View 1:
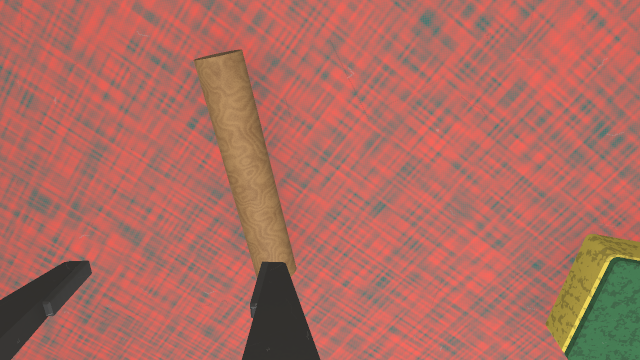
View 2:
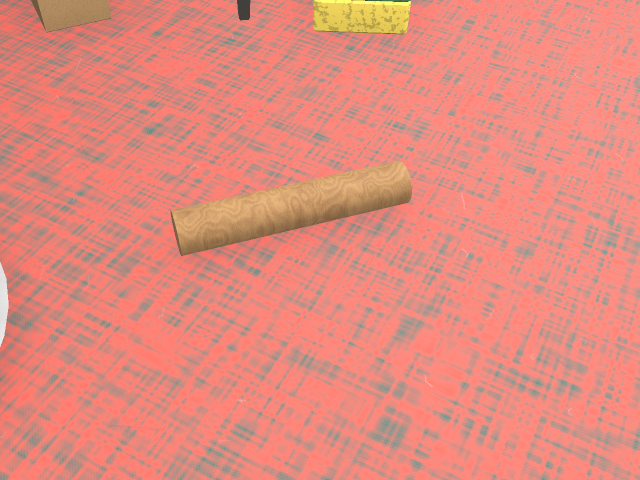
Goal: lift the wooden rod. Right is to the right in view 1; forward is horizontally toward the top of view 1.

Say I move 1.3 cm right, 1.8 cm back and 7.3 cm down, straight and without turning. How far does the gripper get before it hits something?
All the way

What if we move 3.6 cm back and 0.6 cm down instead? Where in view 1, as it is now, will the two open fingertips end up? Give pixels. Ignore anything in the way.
(123, 351) and (271, 353)

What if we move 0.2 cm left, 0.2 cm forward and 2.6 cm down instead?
(125, 216) and (269, 217)

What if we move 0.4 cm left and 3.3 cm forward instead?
(49, 150) and (240, 149)
